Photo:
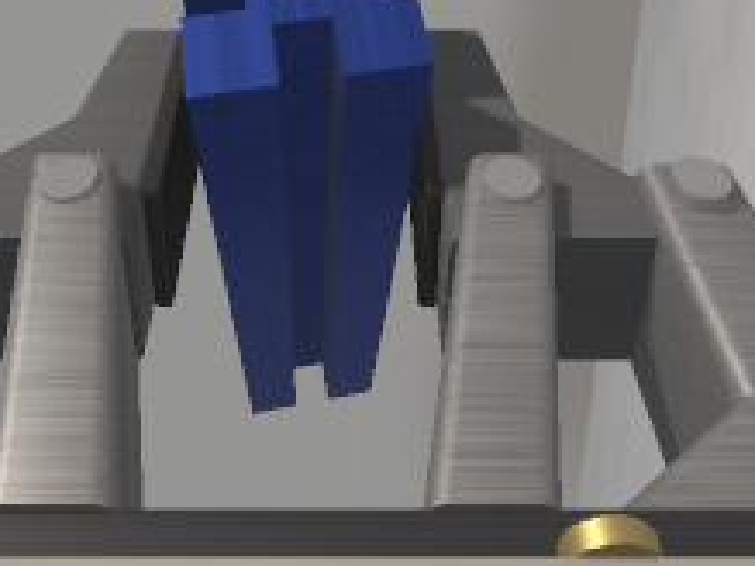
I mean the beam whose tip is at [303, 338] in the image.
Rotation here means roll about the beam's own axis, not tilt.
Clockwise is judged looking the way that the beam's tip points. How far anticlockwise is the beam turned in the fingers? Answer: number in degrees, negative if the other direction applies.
10

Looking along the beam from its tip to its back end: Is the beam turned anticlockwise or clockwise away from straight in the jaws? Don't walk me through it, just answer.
clockwise

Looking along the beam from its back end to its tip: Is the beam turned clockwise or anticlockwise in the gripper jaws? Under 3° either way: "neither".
anticlockwise

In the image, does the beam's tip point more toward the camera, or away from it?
away

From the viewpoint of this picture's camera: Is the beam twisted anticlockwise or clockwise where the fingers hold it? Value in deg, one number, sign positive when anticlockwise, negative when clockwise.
10
